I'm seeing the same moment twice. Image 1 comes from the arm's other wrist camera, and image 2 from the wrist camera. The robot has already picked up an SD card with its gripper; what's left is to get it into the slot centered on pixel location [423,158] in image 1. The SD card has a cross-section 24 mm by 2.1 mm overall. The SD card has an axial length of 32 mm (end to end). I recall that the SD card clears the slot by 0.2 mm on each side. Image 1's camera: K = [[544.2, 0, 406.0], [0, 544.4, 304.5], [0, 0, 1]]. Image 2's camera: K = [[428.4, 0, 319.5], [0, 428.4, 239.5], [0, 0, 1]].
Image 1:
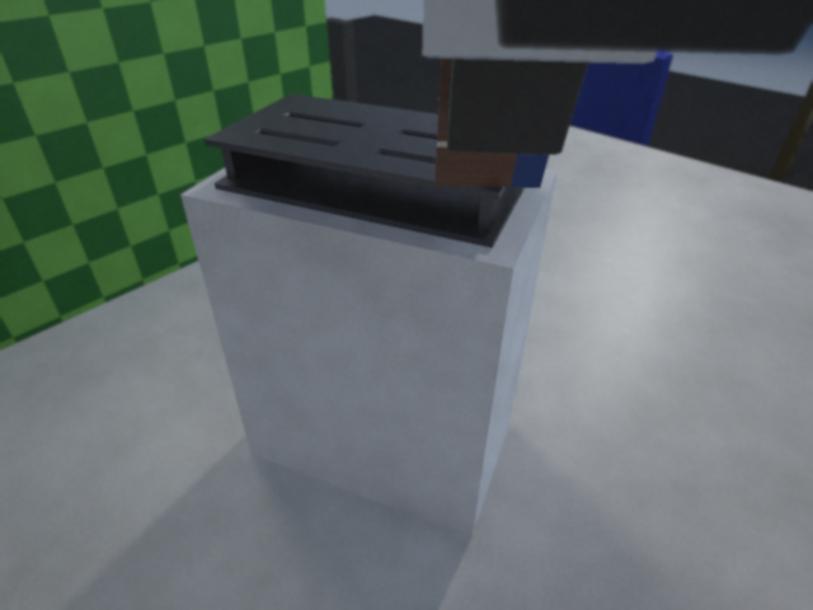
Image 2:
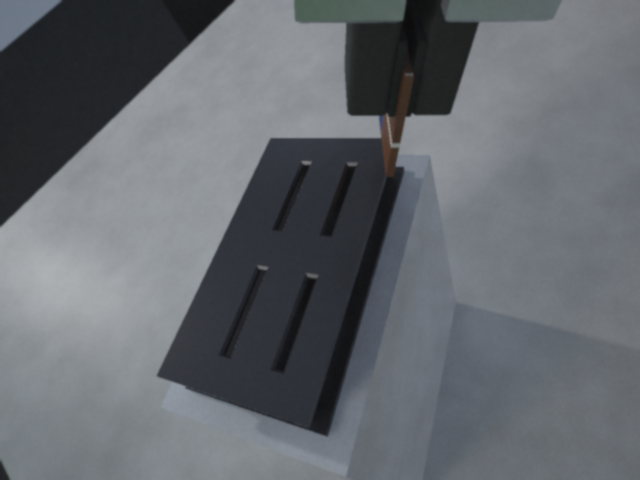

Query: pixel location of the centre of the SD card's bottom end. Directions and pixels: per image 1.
[487, 183]
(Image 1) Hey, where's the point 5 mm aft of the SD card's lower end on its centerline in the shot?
[489, 167]
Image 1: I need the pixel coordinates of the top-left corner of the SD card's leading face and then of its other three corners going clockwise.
[434, 179], [539, 182], [540, 188], [434, 185]
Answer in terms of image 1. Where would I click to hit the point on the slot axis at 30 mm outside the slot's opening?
[427, 27]
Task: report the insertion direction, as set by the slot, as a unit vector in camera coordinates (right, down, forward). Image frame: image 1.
[-0.01, 0.79, 0.61]
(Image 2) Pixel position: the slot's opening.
[339, 197]
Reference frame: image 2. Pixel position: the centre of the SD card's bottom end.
[385, 146]
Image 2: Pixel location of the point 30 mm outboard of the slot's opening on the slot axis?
[301, 118]
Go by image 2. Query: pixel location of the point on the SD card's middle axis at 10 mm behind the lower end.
[390, 119]
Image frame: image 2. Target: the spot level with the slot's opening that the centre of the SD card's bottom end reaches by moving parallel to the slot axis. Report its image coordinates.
[385, 147]
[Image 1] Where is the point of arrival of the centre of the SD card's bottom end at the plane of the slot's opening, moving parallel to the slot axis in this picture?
[486, 185]
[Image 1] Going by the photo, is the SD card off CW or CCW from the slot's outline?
It's off 19° CCW.
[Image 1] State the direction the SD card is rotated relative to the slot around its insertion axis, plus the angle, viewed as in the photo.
counterclockwise, 19°
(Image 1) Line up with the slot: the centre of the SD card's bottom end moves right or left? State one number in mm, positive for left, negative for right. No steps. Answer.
15.6
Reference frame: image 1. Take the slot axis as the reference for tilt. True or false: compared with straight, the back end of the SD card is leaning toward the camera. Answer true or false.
true
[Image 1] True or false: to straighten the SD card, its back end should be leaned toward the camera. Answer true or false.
false
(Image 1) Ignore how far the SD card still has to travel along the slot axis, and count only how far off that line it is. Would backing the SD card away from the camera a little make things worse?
No
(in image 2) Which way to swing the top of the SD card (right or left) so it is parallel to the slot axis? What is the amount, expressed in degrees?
18° left
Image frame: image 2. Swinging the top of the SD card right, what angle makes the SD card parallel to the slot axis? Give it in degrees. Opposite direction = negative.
-18
